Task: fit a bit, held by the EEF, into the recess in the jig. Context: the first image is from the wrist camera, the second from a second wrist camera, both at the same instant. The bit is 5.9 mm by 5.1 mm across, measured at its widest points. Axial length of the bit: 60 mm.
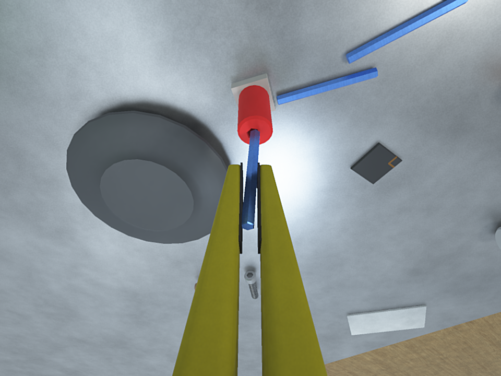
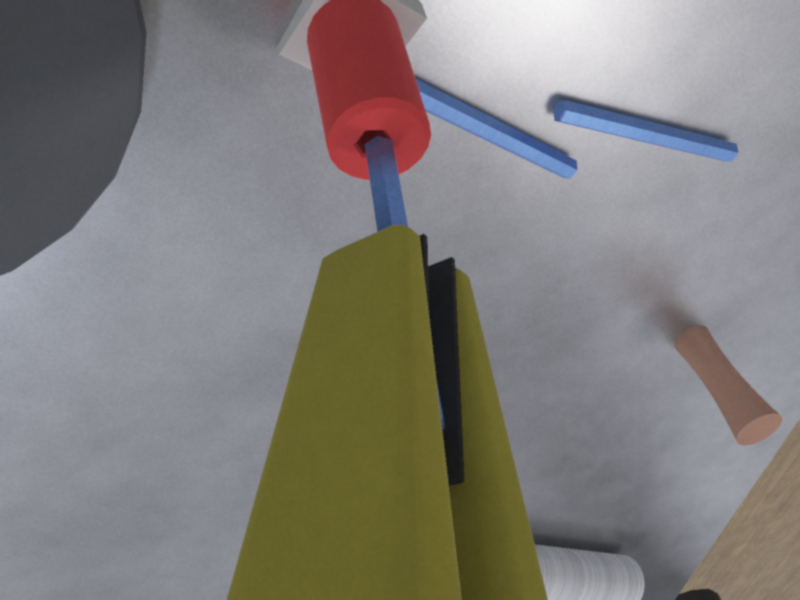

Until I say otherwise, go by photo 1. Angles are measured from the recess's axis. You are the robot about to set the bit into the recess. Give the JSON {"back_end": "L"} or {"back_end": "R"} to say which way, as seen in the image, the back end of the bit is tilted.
{"back_end": "L"}

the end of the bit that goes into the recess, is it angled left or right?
right

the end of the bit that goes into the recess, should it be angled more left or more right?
left

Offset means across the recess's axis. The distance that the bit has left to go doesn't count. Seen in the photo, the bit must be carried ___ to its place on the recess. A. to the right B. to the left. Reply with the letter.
B

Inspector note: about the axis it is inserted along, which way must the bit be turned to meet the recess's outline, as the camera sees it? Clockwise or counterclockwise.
counterclockwise

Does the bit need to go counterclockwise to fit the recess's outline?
Yes

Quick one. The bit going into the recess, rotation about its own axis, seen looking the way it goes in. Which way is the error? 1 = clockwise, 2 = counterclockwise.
1
